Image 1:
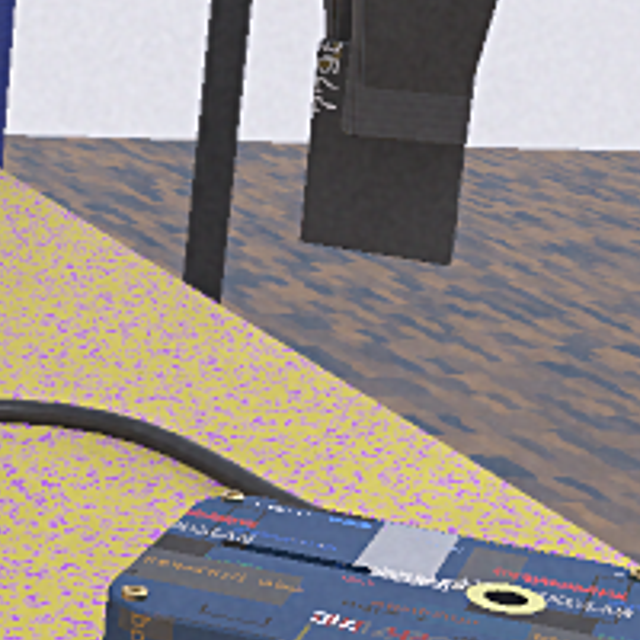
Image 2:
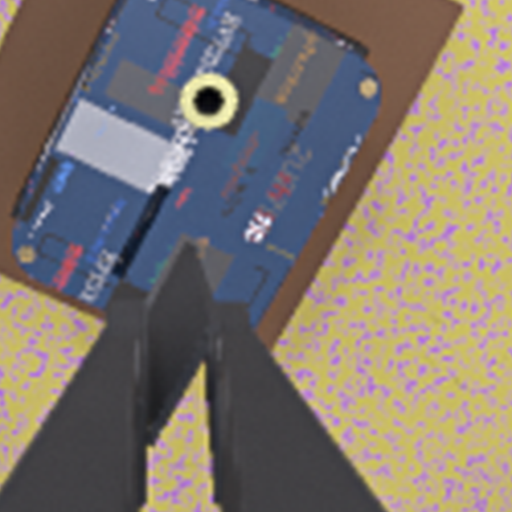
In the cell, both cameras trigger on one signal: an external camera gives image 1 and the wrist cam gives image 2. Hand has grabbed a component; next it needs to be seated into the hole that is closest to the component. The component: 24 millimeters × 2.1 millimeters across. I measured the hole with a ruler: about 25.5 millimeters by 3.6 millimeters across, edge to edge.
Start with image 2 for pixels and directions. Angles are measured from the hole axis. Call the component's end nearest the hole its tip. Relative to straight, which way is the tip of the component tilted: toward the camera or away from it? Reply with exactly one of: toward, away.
toward
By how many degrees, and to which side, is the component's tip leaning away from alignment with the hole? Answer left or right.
4 degrees, left
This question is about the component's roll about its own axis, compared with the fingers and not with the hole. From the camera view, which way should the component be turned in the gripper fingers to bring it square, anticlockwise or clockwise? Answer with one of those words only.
anticlockwise
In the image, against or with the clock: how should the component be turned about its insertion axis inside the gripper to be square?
against the clock
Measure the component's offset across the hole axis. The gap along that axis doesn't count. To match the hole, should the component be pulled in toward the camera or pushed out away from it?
Pushed out
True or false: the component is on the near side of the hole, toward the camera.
True
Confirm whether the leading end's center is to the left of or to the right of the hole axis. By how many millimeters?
right, 3.7 mm
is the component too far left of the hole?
no
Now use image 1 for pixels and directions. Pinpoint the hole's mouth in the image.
(295, 556)
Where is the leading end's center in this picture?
(375, 252)
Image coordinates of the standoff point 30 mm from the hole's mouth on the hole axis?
(315, 378)
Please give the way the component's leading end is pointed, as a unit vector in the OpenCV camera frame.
[-0.08, 0.94, 0.32]
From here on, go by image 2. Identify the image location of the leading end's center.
(160, 298)
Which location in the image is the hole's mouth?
(140, 231)
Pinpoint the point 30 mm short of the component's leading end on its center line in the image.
(180, 381)
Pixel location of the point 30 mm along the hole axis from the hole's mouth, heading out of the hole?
(141, 282)
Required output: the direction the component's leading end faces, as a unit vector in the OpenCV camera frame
[-0.12, -0.22, 0.97]
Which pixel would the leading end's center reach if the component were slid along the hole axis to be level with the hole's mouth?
(155, 205)
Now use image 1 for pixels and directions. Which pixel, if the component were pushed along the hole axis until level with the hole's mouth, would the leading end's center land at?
(337, 565)
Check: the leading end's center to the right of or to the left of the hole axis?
right
